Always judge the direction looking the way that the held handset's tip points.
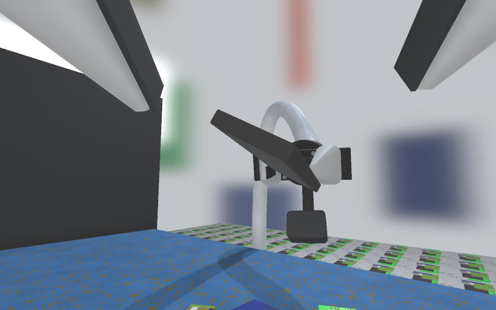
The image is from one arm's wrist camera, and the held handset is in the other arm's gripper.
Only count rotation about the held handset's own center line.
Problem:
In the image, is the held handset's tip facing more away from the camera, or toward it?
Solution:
Toward

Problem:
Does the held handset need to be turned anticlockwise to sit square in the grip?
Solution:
No

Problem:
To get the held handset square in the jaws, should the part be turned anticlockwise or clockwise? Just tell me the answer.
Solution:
Clockwise
